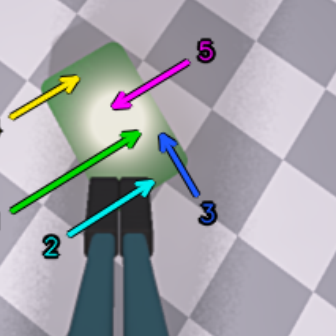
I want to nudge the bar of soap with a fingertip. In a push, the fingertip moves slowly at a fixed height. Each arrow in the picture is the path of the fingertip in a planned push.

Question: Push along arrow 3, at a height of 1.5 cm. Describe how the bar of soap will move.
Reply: It slides, and turns counterclockwise by about 15° (seen from above).
